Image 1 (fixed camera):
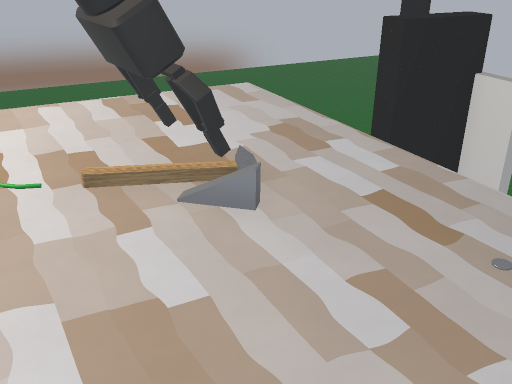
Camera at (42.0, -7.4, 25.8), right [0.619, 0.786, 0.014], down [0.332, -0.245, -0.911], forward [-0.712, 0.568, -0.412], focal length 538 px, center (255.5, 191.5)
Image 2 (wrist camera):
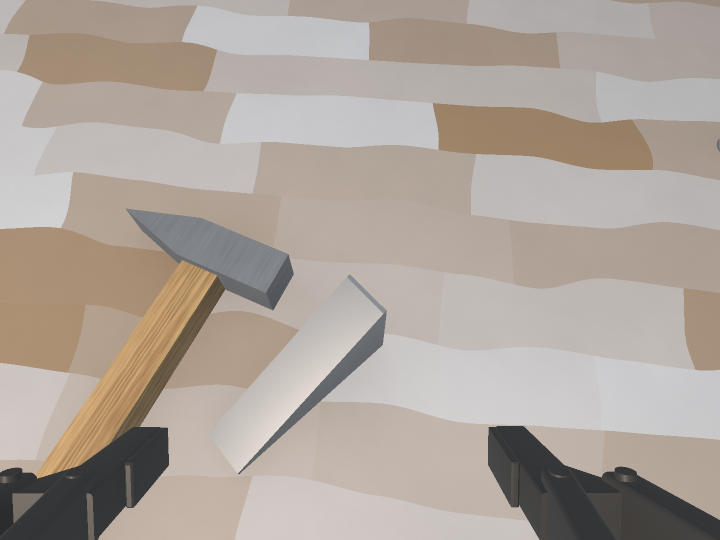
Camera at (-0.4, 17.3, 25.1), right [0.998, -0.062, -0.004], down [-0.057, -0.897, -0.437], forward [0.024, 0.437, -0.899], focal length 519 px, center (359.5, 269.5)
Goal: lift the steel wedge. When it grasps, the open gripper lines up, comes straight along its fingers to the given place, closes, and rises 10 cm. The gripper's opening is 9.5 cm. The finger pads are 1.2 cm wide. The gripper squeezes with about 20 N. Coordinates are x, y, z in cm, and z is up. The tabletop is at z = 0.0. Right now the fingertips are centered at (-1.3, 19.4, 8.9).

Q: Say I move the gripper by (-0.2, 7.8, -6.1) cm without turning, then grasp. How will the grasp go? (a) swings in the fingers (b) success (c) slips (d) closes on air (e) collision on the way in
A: c

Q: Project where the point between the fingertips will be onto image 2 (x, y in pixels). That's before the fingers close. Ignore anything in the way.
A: (325, 290)

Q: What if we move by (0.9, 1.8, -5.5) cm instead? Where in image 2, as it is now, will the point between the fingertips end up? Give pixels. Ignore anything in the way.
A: (357, 416)

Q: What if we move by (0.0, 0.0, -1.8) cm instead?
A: (331, 452)

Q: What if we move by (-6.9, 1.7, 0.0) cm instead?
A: (104, 403)

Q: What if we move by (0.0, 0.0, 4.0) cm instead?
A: (317, 424)

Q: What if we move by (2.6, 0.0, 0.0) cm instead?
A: (414, 440)

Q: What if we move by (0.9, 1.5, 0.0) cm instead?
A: (354, 395)

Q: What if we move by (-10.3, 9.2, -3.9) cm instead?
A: (91, 254)
